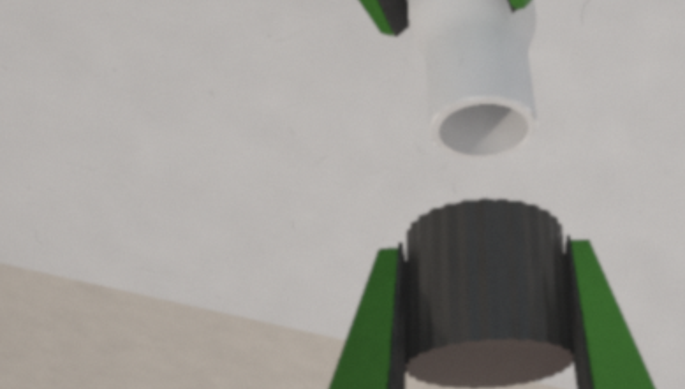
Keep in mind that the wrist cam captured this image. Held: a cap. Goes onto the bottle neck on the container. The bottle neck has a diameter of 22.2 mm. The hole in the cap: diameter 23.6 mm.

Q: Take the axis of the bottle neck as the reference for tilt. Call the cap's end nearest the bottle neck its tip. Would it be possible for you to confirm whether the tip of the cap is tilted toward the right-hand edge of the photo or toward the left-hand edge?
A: It is tilted toward the right-hand edge.
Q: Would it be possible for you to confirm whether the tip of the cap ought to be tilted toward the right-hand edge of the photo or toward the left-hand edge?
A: It ought to be tilted toward the left-hand edge.
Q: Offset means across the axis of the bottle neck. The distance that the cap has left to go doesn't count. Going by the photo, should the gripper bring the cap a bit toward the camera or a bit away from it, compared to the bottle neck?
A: A bit away from the camera, 9 mm.
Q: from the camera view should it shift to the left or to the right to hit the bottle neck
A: to the right
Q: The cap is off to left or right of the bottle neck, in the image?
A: Left
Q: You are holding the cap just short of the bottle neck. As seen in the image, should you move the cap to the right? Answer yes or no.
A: Yes
